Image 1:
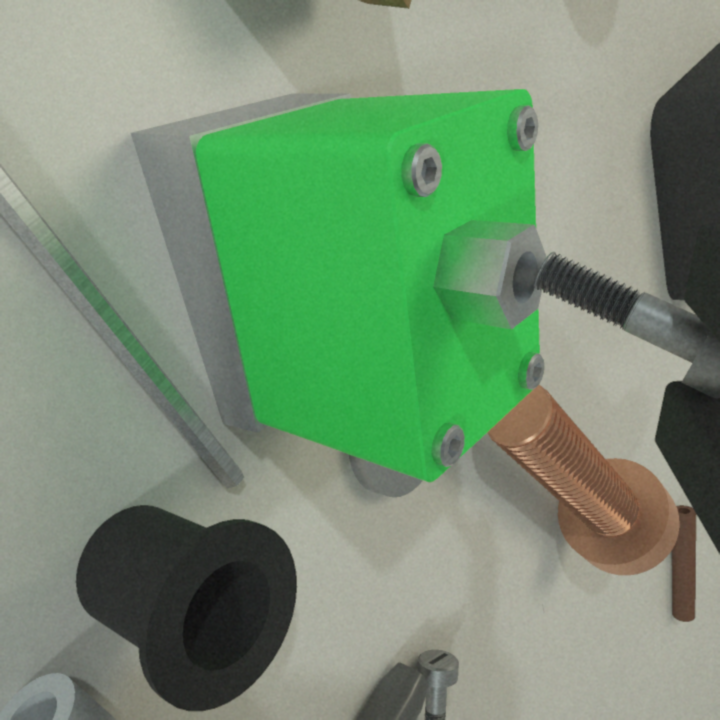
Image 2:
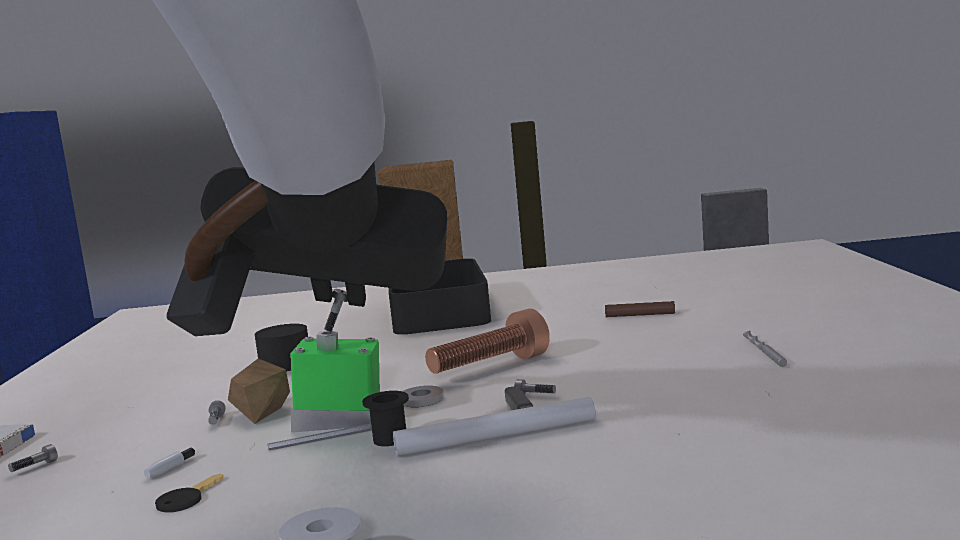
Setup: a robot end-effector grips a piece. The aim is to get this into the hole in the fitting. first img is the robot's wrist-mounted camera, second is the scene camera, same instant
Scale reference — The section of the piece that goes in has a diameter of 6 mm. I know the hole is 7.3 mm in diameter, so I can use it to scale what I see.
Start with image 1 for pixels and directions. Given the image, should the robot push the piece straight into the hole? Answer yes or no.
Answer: No. Tilt the piece's rear end 18° toward the top of the picture and 12° toward the viewer, pivoting on its tip. Shift the piece 1.4 mm toward the bottom of the picture and 3.0 mm toward the viewer. Then slide it straight in.
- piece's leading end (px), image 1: [543, 269]
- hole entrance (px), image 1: [525, 277]
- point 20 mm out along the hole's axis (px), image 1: [673, 296]
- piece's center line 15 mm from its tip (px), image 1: [644, 316]
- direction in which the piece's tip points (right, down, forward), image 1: [-0.80, -0.46, 0.37]
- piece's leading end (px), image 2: [327, 330]
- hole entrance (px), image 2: [327, 333]
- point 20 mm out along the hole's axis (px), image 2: [326, 304]
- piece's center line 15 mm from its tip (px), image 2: [335, 309]
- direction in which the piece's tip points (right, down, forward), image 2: [-0.36, 0.92, 0.12]
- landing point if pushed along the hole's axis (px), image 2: [327, 331]
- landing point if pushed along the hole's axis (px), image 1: [536, 268]
